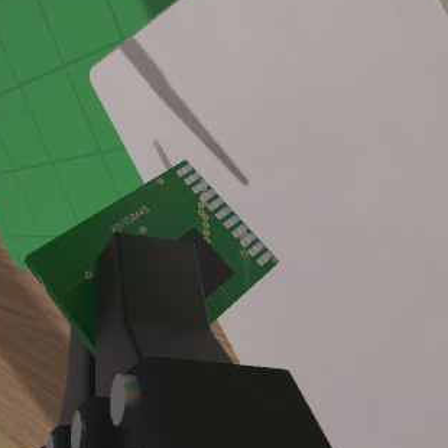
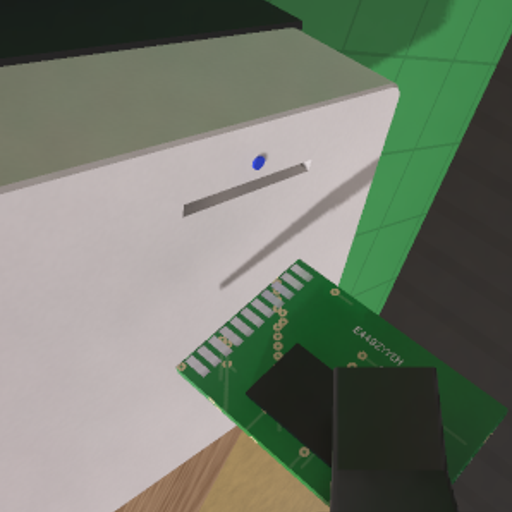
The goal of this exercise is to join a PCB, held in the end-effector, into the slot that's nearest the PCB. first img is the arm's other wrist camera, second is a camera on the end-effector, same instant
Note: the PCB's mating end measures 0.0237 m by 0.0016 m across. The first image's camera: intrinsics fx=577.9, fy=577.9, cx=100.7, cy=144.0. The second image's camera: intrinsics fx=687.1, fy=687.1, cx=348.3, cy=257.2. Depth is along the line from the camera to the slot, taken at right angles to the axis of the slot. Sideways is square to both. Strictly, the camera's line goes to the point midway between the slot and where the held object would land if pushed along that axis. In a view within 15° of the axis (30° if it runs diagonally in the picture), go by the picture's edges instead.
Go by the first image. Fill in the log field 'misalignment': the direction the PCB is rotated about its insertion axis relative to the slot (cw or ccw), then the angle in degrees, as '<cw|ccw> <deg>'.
ccw 22
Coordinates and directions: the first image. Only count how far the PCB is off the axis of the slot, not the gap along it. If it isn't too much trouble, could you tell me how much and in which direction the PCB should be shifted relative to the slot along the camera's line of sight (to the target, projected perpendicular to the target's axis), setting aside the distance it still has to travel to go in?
14.7 mm away from the camera
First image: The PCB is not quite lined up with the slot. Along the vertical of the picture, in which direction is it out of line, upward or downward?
Downward
